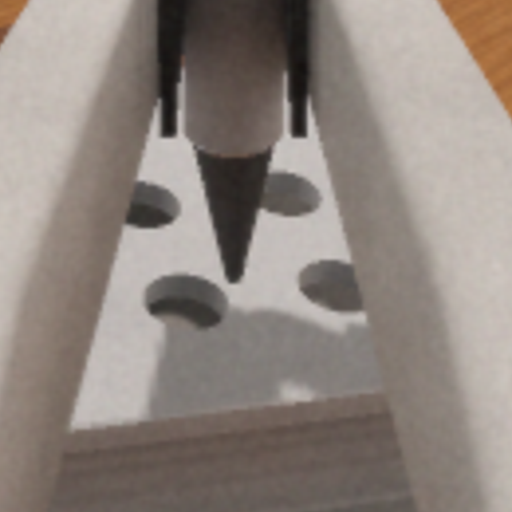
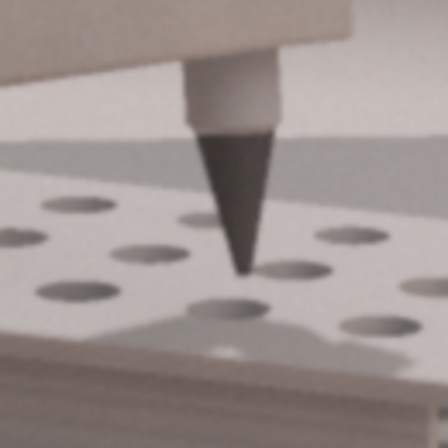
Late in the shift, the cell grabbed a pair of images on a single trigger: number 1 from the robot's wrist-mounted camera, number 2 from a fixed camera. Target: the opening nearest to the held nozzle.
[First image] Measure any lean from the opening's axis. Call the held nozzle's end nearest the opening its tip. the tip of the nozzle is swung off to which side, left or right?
right

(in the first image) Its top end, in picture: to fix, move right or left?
right

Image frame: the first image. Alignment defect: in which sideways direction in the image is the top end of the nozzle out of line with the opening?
Left

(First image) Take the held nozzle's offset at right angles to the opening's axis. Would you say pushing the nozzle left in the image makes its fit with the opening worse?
No

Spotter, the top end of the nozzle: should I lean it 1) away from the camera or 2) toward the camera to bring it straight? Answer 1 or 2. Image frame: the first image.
2

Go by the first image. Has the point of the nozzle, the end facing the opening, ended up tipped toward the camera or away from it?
Toward the camera

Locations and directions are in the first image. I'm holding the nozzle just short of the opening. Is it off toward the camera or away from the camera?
It's off toward the camera.
